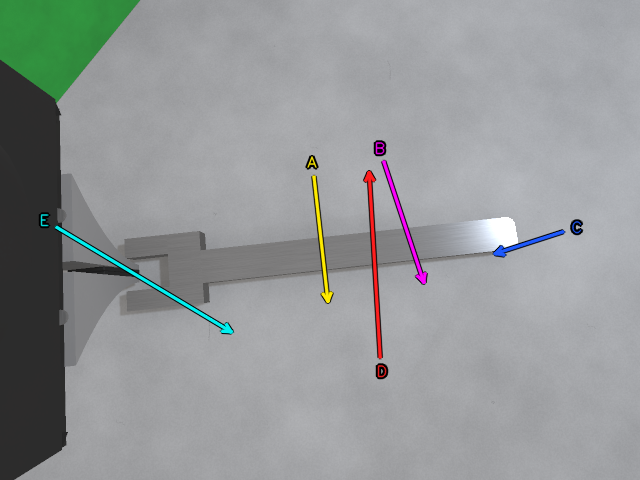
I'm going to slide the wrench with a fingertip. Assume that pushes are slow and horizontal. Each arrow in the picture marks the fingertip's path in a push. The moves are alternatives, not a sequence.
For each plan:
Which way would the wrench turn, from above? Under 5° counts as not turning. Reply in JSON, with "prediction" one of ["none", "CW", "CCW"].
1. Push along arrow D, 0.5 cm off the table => {"prediction": "CCW"}
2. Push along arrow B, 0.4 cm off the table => {"prediction": "CW"}
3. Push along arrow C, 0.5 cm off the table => {"prediction": "none"}
